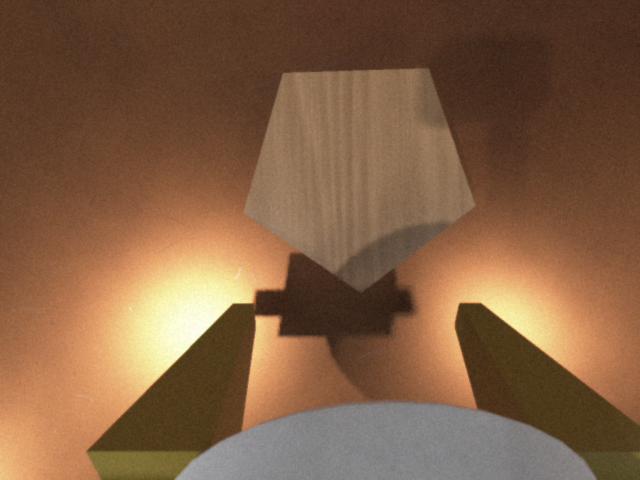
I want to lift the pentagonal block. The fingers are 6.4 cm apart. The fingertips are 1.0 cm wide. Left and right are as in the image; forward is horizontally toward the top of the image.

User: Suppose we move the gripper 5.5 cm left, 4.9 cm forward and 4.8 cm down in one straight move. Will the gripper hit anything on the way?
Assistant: Yes.

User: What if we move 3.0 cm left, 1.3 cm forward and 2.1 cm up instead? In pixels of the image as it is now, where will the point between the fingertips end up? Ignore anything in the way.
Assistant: [250, 282]
